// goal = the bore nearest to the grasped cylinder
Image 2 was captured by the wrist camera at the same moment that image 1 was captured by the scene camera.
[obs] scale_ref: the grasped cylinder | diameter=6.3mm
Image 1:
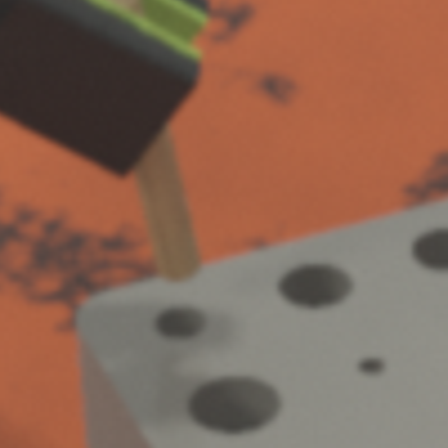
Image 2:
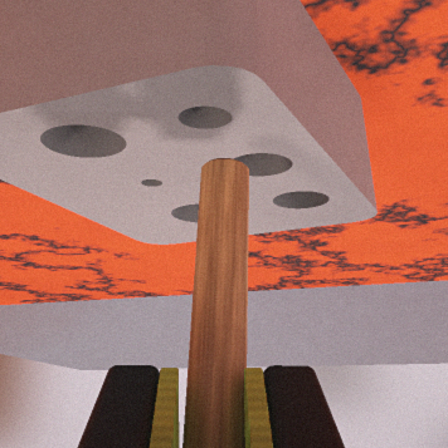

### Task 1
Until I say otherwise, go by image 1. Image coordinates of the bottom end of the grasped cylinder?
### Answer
[180, 269]
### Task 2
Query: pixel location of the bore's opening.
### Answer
[180, 322]
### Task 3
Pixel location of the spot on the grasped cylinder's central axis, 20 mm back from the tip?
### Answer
[152, 154]
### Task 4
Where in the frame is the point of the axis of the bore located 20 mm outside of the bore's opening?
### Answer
[172, 203]
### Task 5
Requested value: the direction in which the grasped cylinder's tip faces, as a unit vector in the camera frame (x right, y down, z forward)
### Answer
[0.21, 0.84, 0.51]
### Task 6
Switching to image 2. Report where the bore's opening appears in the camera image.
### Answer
[205, 117]
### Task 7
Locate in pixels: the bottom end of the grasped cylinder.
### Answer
[225, 167]
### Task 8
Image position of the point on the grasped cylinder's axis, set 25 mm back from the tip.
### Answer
[216, 383]
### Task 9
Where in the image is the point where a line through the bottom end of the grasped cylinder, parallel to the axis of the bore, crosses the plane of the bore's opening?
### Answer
[224, 118]
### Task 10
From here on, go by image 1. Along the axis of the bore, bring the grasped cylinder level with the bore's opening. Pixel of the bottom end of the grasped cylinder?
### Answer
[183, 310]
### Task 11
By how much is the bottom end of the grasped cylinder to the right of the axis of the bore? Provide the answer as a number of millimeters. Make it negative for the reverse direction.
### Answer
+0.4
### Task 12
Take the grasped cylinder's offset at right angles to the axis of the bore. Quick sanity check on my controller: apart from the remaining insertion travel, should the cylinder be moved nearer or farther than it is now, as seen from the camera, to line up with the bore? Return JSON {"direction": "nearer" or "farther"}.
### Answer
{"direction": "nearer"}
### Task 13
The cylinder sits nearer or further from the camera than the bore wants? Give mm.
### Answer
Further, 2.7 mm.
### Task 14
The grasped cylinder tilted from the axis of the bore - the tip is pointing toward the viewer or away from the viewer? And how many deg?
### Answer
away, 1.9°
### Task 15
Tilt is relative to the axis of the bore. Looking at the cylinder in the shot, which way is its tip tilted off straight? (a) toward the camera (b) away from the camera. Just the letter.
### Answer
b
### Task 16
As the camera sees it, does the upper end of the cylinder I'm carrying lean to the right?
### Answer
No
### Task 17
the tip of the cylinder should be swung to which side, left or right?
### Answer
left
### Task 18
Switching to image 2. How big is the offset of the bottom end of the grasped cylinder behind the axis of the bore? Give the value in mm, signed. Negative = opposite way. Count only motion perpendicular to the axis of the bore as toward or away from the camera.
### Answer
+0.1
